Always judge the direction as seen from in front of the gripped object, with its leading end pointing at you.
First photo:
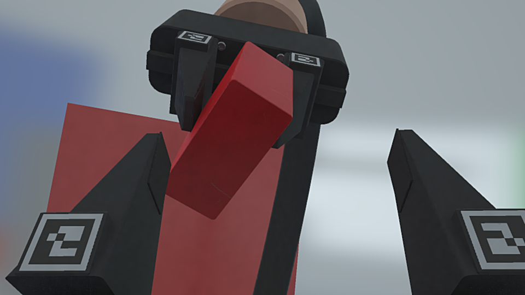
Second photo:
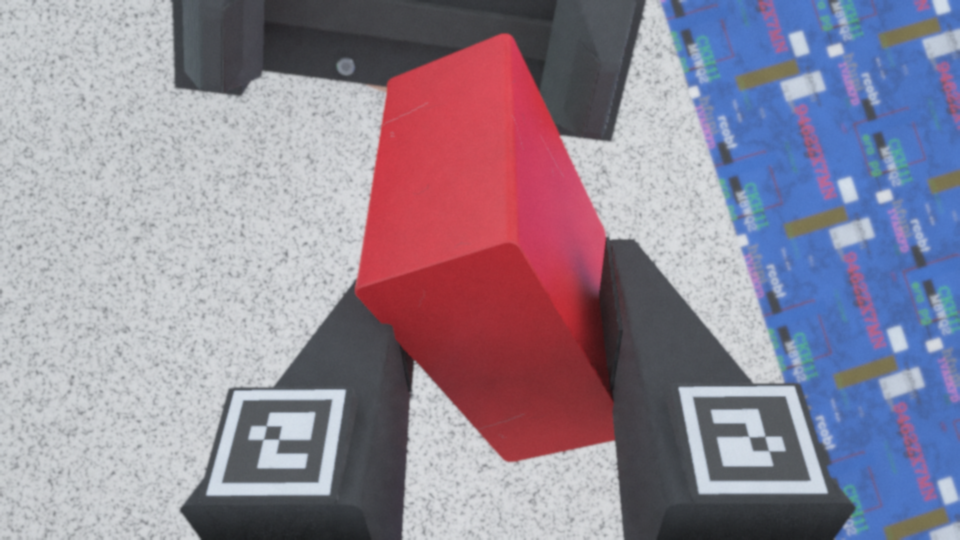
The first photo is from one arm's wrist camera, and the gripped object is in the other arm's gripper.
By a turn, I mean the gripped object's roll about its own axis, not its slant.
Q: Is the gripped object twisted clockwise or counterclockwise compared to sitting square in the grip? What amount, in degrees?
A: 23° clockwise
